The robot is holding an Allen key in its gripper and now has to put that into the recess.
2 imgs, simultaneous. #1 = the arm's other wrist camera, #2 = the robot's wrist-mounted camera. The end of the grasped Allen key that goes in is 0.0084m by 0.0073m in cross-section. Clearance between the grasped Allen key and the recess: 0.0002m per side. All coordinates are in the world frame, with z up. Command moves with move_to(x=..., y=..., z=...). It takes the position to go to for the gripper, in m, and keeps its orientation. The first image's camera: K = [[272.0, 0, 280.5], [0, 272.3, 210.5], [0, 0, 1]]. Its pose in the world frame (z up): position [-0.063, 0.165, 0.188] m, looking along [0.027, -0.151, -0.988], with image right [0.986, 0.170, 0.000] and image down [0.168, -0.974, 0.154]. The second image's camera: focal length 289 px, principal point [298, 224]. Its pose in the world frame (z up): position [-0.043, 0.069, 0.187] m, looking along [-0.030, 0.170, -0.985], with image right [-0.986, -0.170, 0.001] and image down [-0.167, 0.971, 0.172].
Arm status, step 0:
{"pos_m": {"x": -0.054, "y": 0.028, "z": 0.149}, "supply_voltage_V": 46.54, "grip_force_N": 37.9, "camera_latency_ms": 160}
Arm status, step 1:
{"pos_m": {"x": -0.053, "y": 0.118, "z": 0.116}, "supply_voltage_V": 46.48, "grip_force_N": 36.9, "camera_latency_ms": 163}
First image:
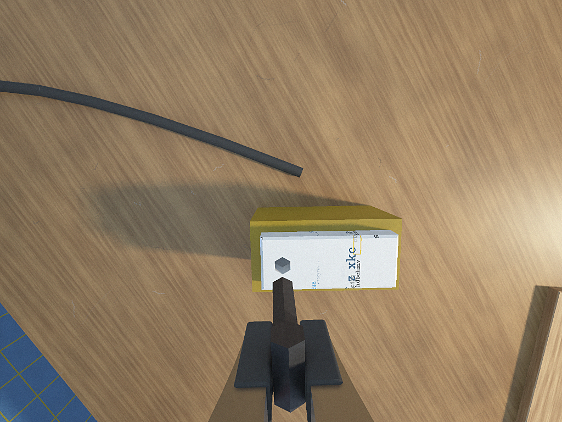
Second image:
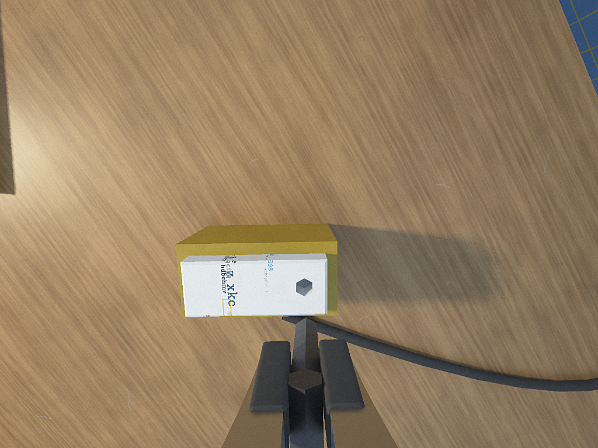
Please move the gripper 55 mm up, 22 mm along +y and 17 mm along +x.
move_to(x=-0.036, y=0.140, z=0.171)
